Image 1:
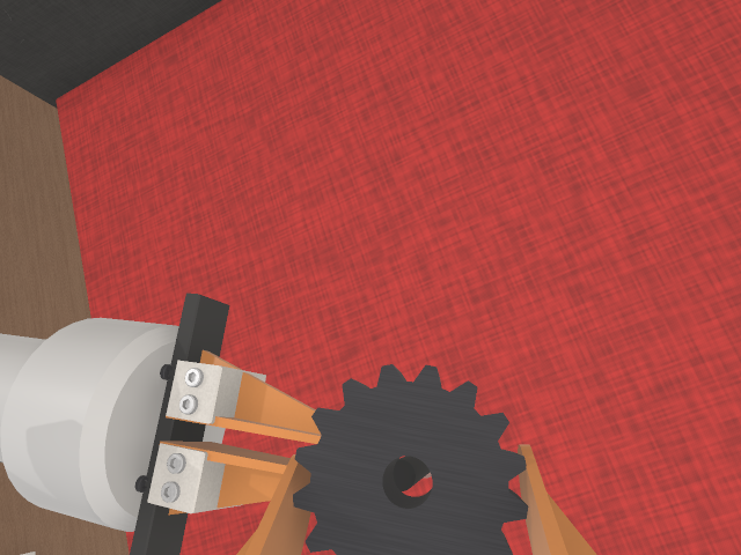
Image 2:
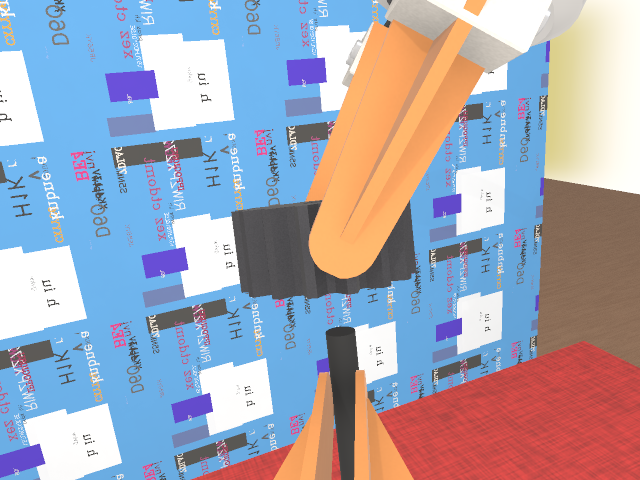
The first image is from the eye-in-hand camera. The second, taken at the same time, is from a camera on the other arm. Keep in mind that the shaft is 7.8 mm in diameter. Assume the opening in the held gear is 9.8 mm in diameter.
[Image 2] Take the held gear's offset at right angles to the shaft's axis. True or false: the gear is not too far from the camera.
False
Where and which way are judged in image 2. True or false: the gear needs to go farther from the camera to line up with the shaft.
False
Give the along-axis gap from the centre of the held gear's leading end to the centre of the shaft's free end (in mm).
13.0 mm
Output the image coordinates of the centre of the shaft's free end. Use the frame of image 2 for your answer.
[340, 331]
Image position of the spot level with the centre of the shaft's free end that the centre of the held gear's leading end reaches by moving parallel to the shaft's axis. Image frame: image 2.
[333, 325]
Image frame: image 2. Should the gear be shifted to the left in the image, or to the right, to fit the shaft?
It should be shifted to the right.
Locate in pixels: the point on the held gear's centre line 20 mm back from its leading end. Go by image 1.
[407, 481]
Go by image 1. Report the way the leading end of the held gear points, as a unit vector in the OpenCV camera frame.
[0.14, 0.24, 0.96]
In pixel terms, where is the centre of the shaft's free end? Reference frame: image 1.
[400, 475]
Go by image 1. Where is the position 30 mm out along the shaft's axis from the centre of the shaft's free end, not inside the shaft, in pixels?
[379, 487]
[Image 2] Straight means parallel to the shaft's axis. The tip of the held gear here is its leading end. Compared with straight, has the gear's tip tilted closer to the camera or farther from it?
Closer to the camera.
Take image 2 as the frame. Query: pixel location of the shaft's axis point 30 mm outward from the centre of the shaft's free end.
[328, 217]
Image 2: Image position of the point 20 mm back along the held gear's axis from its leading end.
[320, 204]
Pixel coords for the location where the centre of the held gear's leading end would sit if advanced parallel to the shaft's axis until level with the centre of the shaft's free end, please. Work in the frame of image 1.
[420, 470]
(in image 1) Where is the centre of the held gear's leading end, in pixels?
[414, 474]
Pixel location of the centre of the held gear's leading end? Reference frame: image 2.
[328, 279]
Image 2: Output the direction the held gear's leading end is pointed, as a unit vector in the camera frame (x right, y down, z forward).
[0.11, 0.99, 0.10]
